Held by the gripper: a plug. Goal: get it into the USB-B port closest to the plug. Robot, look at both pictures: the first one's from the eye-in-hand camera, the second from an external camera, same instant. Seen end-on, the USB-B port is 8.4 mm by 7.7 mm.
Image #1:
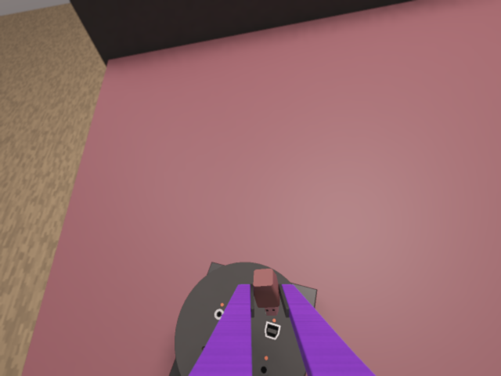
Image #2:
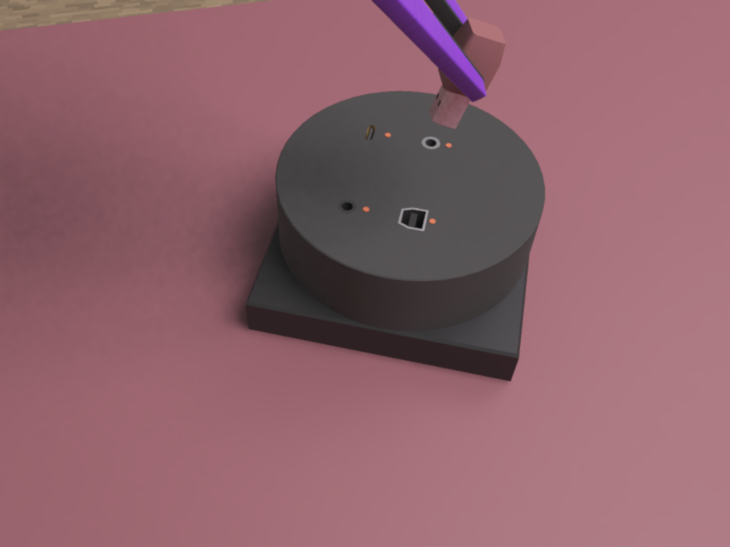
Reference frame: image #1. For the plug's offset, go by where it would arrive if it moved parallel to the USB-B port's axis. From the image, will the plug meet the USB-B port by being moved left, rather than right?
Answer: Yes
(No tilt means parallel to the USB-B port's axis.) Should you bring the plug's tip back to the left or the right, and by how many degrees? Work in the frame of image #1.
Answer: The left, 6°
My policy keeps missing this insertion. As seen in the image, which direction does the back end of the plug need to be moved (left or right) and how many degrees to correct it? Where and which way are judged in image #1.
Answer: Right, 6 degrees
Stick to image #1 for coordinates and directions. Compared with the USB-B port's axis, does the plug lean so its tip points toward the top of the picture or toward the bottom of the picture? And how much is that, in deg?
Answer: 19° down
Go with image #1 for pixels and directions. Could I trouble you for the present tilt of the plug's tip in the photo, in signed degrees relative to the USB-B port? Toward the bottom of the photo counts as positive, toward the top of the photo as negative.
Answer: +19°
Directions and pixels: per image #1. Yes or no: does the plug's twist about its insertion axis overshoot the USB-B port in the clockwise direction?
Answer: No
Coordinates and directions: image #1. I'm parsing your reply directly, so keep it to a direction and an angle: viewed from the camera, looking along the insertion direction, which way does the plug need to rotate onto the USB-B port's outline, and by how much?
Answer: clockwise 16°
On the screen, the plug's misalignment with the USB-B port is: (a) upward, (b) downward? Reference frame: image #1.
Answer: (a) upward
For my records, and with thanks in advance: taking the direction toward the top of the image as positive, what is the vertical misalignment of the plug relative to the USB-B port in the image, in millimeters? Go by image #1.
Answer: +4 mm
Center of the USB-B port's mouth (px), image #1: (272, 330)
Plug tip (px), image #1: (271, 309)
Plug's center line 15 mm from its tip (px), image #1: (267, 294)
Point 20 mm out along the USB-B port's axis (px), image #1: (271, 325)
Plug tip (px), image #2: (441, 118)
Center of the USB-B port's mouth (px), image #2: (413, 218)
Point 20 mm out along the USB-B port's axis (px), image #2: (418, 175)
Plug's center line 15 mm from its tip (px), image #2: (463, 75)
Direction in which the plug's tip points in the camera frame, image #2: [-0.35, 0.68, 0.64]
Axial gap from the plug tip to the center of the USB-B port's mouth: 44 mm
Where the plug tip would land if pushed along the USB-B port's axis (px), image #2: (426, 221)
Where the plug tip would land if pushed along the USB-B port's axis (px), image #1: (273, 323)
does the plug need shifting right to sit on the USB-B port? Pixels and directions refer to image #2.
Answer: no
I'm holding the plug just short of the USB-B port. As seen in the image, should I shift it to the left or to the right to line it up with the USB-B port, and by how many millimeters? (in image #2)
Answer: To the left, 5 mm
